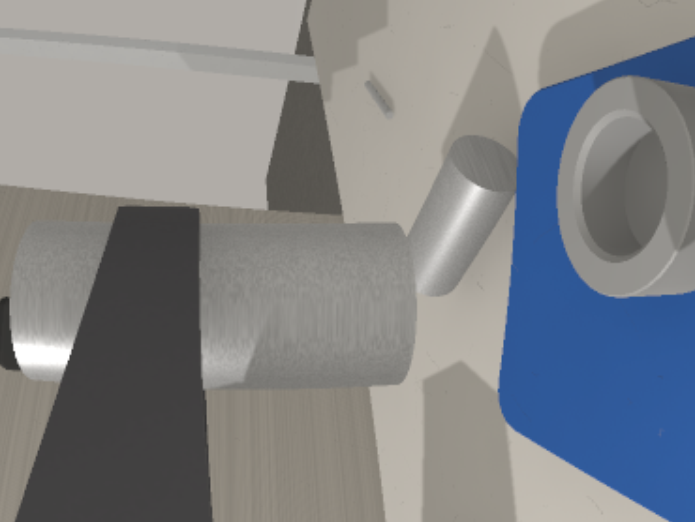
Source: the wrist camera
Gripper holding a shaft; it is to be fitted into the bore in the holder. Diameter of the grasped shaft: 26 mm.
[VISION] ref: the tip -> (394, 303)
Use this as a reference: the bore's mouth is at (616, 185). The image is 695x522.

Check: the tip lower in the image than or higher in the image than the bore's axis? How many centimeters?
Lower, 2.15 cm
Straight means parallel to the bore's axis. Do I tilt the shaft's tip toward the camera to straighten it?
No.
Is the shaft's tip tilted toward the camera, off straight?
Yes.
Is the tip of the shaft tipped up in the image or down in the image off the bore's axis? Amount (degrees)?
Up, 4.4°
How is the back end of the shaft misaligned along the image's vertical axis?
Tilted down
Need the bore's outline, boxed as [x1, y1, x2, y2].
[576, 116, 662, 255]
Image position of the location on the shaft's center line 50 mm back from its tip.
(77, 302)
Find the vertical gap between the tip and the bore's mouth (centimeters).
4.52 cm
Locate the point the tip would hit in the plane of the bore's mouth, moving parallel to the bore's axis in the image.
(613, 300)
